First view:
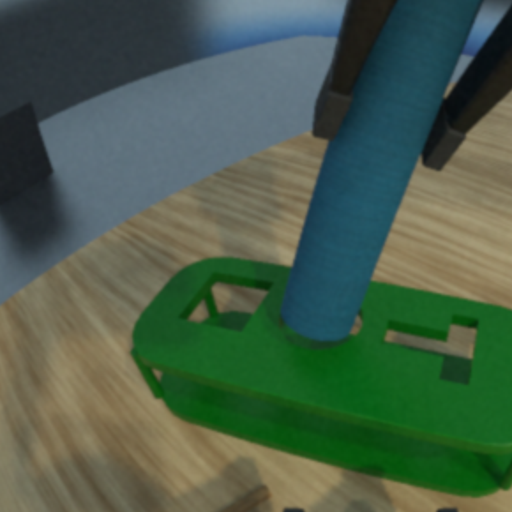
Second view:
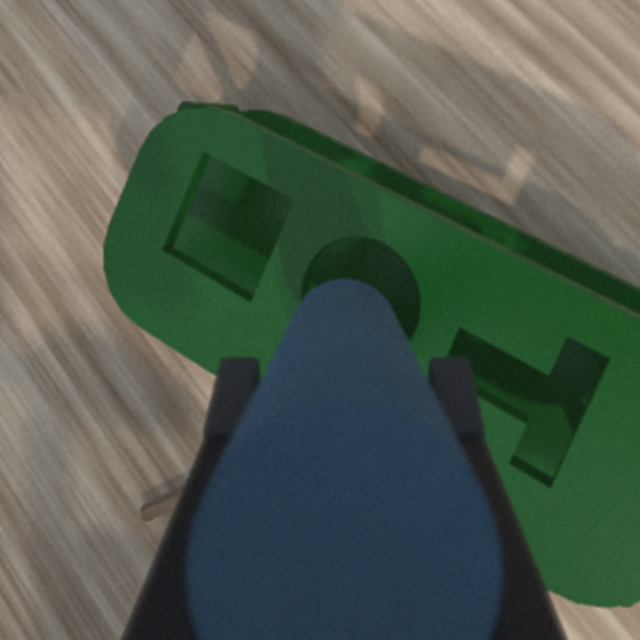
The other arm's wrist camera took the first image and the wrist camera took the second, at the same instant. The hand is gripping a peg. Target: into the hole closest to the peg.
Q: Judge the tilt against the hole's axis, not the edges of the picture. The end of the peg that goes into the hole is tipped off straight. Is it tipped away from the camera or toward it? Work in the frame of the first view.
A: toward
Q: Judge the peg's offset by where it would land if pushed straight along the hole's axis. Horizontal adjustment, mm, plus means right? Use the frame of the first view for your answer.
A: 1.2 mm
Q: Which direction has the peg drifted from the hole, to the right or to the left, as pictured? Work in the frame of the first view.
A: It has drifted to the left.
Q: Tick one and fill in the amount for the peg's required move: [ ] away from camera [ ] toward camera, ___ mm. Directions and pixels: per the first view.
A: Away from camera, 6.4 mm
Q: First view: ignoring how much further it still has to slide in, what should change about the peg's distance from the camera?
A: make it farther
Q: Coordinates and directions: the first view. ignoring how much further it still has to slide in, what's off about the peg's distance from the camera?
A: it's too close
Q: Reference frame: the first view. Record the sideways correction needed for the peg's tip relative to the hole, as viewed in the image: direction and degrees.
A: Right, 19°
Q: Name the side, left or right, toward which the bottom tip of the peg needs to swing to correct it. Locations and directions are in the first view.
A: right
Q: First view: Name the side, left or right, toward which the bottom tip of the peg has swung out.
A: left
